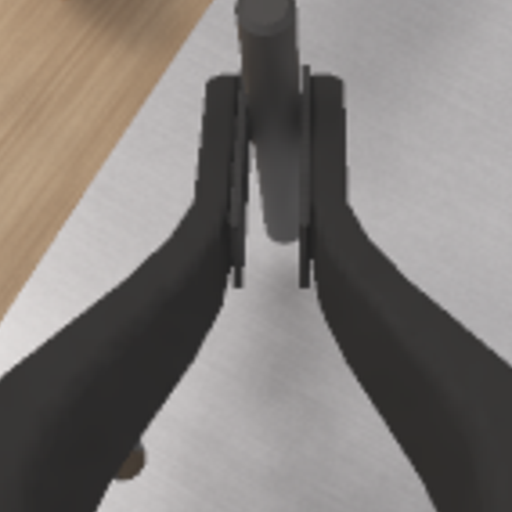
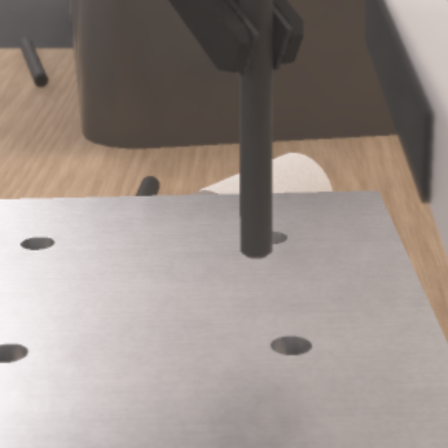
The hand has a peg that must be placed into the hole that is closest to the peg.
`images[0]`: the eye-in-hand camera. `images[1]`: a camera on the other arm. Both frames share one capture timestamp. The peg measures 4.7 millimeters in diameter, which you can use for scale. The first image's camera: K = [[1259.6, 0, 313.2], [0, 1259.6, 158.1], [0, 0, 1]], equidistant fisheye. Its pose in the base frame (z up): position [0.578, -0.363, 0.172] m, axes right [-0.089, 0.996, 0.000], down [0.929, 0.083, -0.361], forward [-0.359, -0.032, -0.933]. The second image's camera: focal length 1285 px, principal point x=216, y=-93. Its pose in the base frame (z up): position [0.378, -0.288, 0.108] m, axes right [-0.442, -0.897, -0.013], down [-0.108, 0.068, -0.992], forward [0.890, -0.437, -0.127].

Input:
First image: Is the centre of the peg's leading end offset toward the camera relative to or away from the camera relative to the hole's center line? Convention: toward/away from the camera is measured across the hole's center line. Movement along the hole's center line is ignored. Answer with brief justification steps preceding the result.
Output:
The first image: tip at x=285, y=226, hole at x=287, y=185
The second image: tip at x=256, y=254, hole at x=291, y=345
Let g be the gap along the axis, d the offset away from the first image's camera, and s the offset to the right in the first image
s ≈ -0.5 mm
In the first image it looks -4.6 mm out along the axis: 0.34 g + 0.94 d = -4.6
In the second image it looks 12.3 mm out along the axis: 0.9 g - 0.35 d - 0.27 s = 12.3
Solving: g = 10.2 mm, d = -8.6 mm
So: toward
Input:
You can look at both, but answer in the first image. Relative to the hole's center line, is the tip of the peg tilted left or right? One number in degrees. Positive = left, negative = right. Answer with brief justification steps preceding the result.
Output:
Tip at x=285, y=226
50 mm back along its center line: x=267, y=23
If it were straight, that would be at x=271, y=25
The difference has a component of 4.6 px left
At about 12.92 px/mm, that's 4.6 / 12.92 = 0.4 mm
Its top leans asin(0.4 / 50) = 0° that way
So: 0
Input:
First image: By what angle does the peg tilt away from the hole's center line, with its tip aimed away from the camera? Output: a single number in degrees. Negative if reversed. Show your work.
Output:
If it were straight, the peg would be seen about 18° from end-on
It's seen about 18° from end-on
Its top leans 18 - 18 = 0°
So: 0
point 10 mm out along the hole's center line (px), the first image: x=285, y=156
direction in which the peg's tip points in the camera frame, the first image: [0.01, 0.36, 0.93]
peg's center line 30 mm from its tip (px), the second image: x=256, y=48
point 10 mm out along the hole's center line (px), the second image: x=290, y=276
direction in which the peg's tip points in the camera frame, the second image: [0.00, 0.99, 0.13]
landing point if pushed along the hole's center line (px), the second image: x=256, y=322
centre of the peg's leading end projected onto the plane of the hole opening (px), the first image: x=287, y=252
